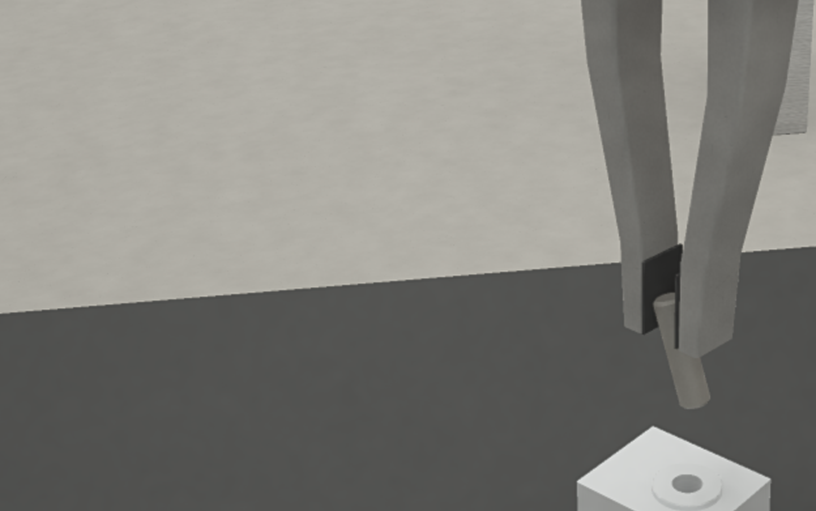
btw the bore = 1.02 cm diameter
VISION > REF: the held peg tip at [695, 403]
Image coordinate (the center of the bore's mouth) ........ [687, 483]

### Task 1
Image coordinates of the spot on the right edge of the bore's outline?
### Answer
[702, 483]
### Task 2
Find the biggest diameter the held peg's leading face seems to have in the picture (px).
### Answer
25 px
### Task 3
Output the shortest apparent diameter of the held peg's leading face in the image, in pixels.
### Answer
9 px
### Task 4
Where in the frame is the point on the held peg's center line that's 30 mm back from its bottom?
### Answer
[672, 316]
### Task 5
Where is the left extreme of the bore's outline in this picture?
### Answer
[671, 483]
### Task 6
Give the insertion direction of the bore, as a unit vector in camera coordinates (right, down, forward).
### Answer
[0.03, 0.89, 0.46]
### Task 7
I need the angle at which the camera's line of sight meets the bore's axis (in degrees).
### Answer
53.1 deg
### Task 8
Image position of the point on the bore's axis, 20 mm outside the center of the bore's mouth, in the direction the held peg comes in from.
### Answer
[687, 432]
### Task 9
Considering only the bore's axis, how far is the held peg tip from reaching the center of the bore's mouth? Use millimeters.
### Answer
29.3 mm
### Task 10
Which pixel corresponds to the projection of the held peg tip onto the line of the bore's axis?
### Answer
[687, 408]
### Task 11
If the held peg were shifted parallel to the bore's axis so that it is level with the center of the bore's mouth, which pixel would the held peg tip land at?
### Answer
[695, 478]
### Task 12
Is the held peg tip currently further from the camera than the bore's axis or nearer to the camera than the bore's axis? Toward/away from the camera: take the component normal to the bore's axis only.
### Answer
further
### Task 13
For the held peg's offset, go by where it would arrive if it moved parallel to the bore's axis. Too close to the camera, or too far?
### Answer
Too far.
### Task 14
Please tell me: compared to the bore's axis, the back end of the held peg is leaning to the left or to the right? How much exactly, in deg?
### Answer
left, 14.3 deg
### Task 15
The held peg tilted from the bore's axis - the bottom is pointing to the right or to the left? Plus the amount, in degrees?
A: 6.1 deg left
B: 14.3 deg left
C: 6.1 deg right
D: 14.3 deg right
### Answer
D
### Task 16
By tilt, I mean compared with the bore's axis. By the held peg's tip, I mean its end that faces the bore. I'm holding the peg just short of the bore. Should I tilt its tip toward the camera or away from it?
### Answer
Away from the camera.
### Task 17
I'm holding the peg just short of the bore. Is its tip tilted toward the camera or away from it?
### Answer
Toward the camera.
